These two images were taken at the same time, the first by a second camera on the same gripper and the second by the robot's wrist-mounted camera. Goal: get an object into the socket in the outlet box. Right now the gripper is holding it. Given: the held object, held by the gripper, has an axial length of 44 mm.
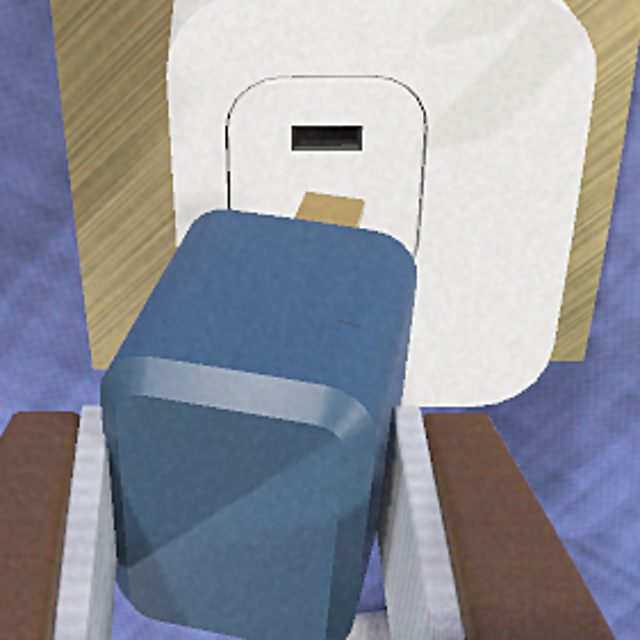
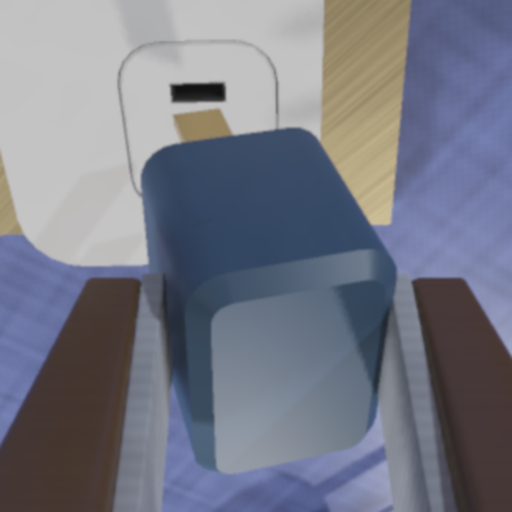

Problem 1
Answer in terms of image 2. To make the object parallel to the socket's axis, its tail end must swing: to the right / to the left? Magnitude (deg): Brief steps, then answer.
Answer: Tip at x=197, y=157
30 mm back along its center line: x=257, y=295
If it were straight, that would be at x=187, y=300
The difference has a component of 69.8 px to the right
At about 8.87 px/mm, that's 69.8 / 8.87 = 7.9 mm
Its tail end leans asin(7.9 / 30) = 15° that way, so its tip points to the left
Final answer: 15 degrees left
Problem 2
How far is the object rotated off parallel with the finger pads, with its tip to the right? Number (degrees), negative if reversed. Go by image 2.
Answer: -15
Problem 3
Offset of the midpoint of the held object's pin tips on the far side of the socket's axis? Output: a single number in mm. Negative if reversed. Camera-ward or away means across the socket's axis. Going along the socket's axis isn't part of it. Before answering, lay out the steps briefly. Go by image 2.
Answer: Image 2: tip at x=197, y=157, socket at x=201, y=132
Image 1: tip at x=332, y=251, socket at x=326, y=188
Let g be the gap along the axis, d the offset away from image 2's camera, and s the offset to the right in image 2
s ≈ -0.2 mm
In image 2 it looks 3.2 mm out along the axis: 0.5 g + 0.86 d = 3.2
In image 1 it looks 6.9 mm out along the axis: 0.48 g - 0.84 d - 0.26 s = 6.9
Solving: g = 10.3 mm, d = -2.3 mm
Final answer: -2.3
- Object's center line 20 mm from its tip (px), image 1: x=293, y=356
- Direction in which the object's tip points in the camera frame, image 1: [0.26, -0.67, 0.69]
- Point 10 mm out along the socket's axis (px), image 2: x=198, y=170
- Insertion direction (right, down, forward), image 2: [0.00, -0.70, 0.71]
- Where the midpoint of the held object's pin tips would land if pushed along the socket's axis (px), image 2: x=200, y=118
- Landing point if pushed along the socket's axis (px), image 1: x=325, y=205
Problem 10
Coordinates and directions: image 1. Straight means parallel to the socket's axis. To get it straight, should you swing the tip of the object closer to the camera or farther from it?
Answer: closer
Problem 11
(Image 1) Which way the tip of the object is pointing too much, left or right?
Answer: It points too much to the right.
